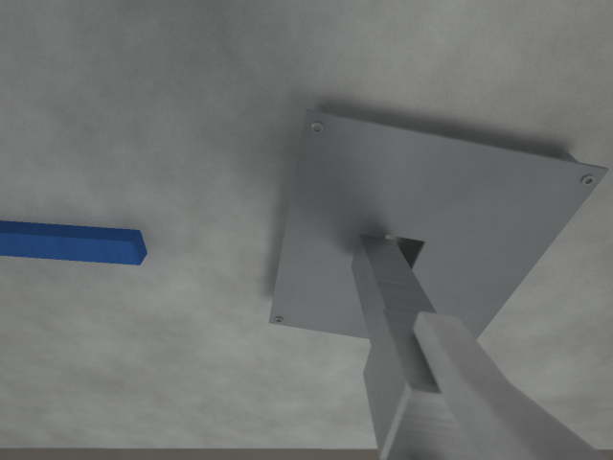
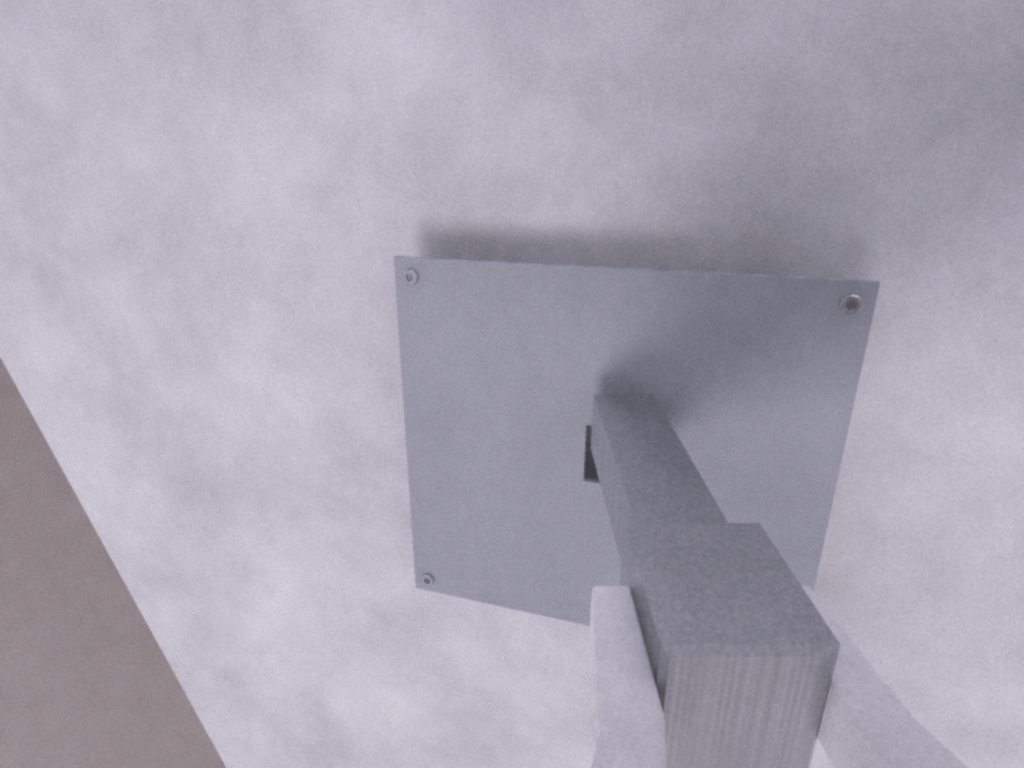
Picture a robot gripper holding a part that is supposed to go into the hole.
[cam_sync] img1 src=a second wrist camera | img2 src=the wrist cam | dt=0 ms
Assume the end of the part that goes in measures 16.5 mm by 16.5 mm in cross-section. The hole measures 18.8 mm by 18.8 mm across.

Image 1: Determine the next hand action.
Swing the part's rear end 8 deg left and 16 deg to the far side, pivoting on its tip. Shift the part 12.5 mm right and 7.0 mm to the far side. Then slide it straight in.

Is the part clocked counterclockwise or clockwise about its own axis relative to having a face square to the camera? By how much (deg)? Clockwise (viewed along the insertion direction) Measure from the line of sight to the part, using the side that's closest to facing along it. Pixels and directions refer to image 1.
Clockwise, 34 deg
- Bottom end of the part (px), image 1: [372, 252]
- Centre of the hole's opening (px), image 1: [399, 253]
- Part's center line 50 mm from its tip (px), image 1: [397, 314]
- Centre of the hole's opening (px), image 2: [615, 457]
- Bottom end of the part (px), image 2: [621, 420]
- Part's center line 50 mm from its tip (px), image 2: [662, 522]
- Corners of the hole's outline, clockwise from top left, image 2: [586, 424], [650, 433], [645, 490], [583, 480]
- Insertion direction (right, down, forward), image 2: [0.30, -0.33, 0.89]
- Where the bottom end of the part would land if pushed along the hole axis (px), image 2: [623, 414]
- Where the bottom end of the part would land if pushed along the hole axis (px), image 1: [371, 245]
